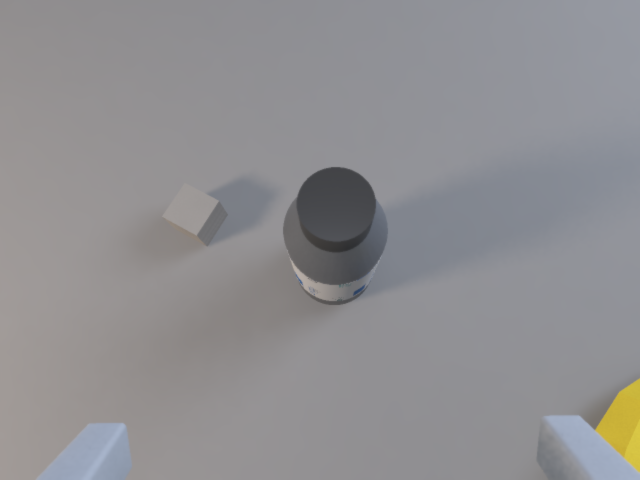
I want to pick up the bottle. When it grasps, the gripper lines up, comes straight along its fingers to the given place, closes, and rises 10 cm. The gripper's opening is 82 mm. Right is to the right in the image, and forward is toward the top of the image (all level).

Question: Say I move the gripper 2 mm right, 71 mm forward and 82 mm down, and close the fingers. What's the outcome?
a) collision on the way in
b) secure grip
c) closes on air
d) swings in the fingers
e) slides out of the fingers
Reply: b

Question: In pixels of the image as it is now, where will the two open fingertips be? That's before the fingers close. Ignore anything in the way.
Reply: (237, 231) and (433, 227)

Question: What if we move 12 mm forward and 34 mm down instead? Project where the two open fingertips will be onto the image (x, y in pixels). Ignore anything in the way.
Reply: (185, 383) and (479, 378)

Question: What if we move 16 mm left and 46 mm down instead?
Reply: (141, 423) and (416, 418)

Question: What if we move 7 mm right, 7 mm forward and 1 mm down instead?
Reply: (168, 409) and (567, 402)

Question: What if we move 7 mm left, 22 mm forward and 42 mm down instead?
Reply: (174, 346) and (442, 341)

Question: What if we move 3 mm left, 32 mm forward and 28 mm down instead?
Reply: (175, 306) and (468, 300)

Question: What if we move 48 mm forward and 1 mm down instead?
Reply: (156, 222) and (507, 214)
